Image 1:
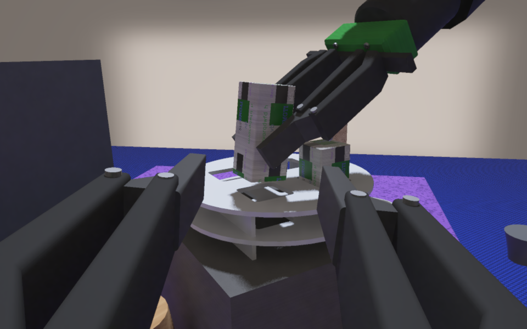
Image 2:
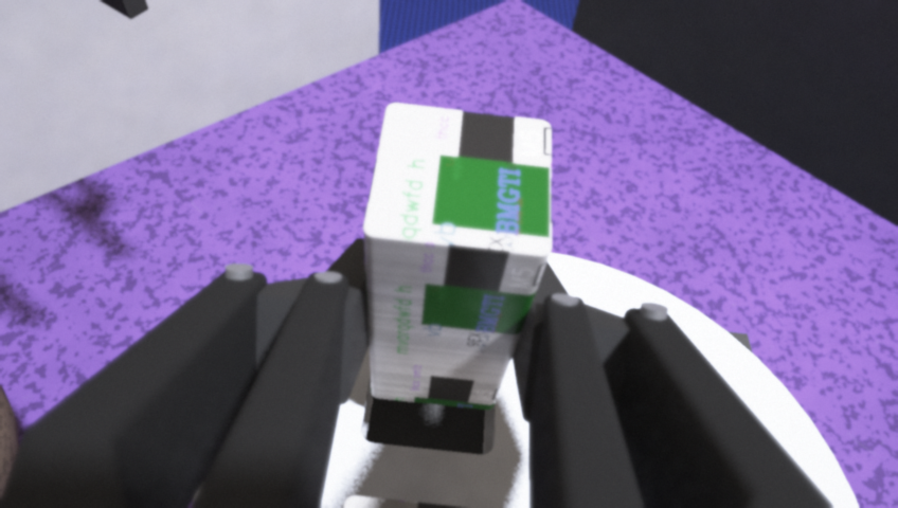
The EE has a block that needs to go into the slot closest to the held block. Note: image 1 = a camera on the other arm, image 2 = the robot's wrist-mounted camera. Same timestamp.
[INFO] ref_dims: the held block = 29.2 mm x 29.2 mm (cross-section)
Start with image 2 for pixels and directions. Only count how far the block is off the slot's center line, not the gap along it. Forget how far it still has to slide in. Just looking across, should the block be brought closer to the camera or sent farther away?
closer

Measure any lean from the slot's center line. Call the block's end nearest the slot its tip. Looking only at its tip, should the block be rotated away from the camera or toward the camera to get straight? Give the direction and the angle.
Toward the camera, 7°

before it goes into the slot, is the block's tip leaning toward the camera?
no
